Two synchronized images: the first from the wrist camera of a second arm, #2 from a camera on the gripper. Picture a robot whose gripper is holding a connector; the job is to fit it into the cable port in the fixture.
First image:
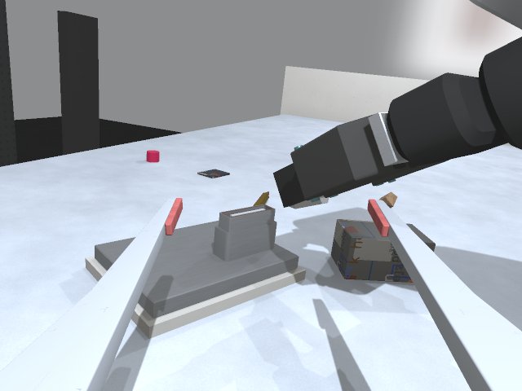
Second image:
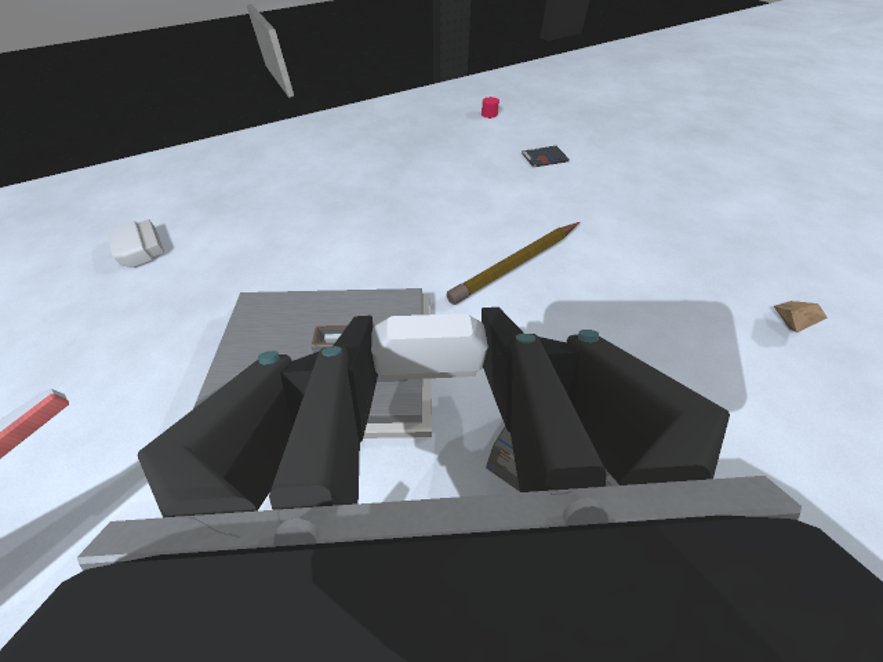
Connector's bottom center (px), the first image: [307, 204]
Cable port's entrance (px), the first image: [248, 210]
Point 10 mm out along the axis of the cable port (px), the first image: [250, 195]
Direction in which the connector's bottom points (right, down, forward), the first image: [-0.13, 0.95, 0.27]
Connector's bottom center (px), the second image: [428, 369]
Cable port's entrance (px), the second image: [356, 334]
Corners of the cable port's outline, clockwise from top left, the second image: [317, 328], [397, 326], [396, 341], [314, 343]
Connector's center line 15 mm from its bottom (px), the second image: [429, 346]
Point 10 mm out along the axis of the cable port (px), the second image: [351, 319]
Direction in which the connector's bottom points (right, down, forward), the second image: [-0.01, 0.60, 0.80]
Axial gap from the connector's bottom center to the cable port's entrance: 6.8 mm
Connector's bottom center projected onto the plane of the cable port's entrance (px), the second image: [429, 379]
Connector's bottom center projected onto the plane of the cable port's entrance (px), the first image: [306, 214]
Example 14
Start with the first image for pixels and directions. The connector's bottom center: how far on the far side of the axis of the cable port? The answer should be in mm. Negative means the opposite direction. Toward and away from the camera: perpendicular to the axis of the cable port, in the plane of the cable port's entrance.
+6.5
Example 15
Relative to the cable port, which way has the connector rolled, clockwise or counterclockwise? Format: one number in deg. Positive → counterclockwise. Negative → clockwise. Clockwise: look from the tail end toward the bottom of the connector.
+2.8
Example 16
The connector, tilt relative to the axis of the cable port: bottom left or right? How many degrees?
1.6° left
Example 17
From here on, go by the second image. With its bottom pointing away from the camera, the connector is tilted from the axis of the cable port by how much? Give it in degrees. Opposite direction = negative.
+0.6
